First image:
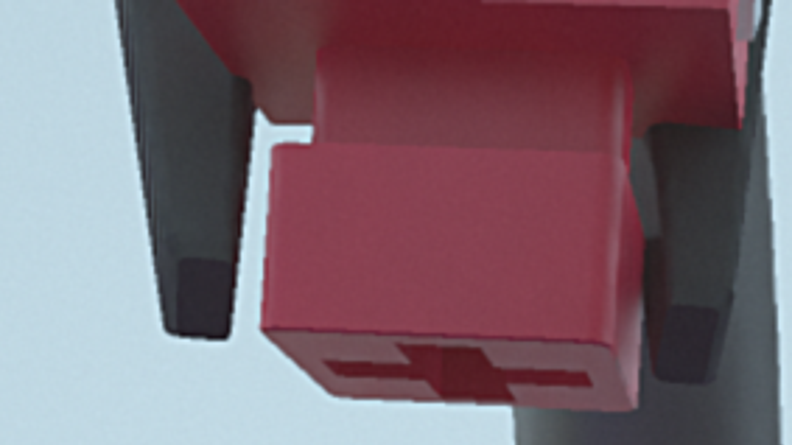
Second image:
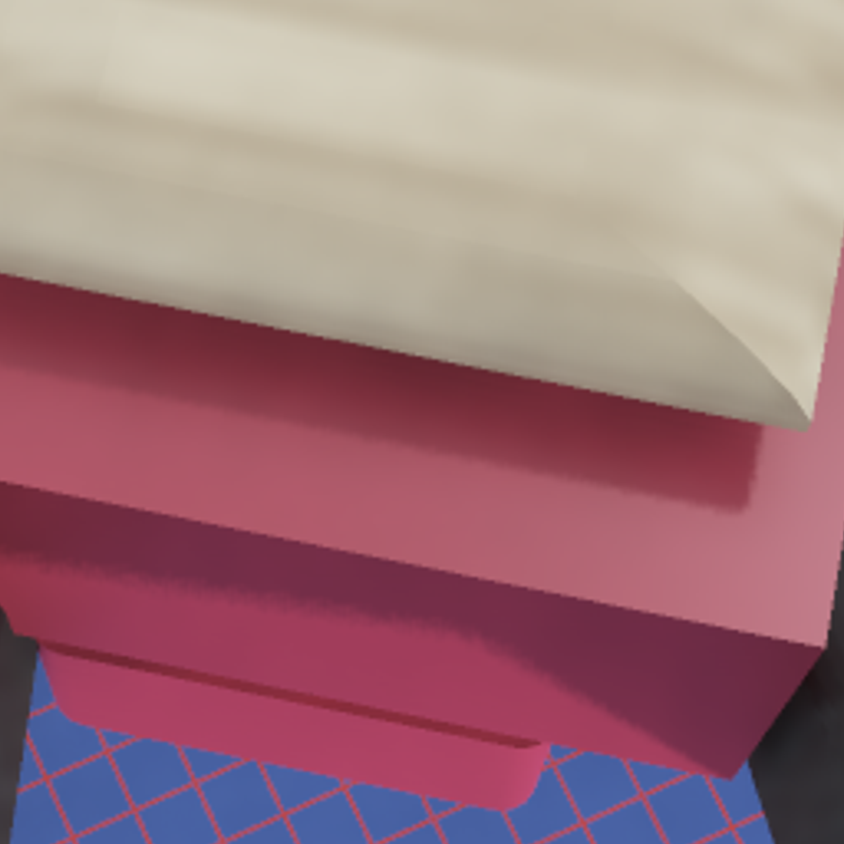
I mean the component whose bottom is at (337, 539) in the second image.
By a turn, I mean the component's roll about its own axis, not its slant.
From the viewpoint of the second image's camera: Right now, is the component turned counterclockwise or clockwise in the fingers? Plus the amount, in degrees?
Clockwise, 13.4°
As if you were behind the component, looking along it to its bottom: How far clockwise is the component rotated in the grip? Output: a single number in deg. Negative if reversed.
13.4
